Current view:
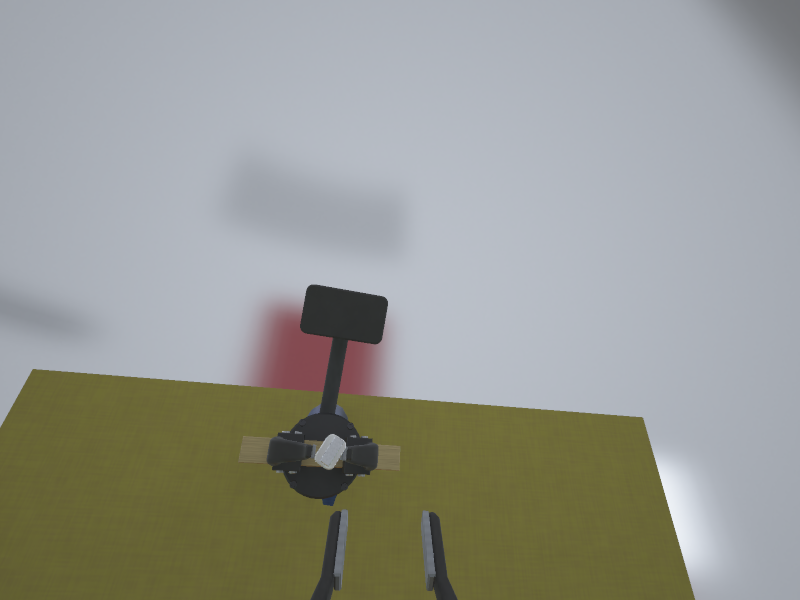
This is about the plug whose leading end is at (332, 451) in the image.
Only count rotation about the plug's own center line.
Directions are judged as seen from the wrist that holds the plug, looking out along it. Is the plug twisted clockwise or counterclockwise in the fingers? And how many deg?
Counterclockwise, 28°

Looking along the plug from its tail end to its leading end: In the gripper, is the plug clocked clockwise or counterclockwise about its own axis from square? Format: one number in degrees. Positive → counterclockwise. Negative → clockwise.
28
